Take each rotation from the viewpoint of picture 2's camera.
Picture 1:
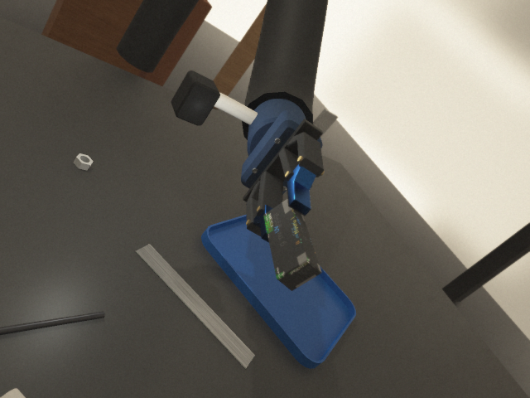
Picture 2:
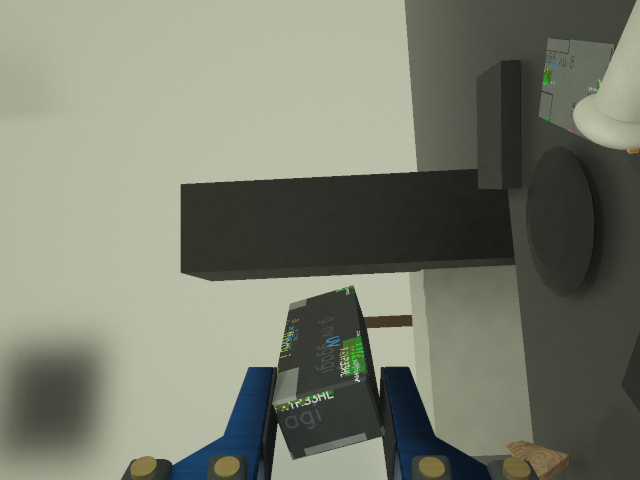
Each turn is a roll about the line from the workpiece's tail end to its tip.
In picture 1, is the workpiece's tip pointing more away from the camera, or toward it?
Toward
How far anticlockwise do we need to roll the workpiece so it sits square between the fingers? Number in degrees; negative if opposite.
-17
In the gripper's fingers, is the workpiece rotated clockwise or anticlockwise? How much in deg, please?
17 degrees anticlockwise
